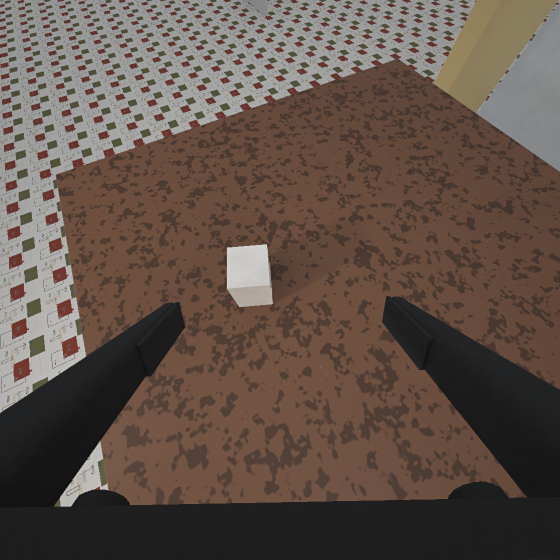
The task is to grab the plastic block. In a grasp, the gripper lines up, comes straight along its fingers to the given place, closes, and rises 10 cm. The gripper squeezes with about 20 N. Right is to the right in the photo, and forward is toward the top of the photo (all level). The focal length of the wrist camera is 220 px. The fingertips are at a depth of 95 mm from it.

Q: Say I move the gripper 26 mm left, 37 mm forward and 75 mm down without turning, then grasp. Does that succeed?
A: Yes.
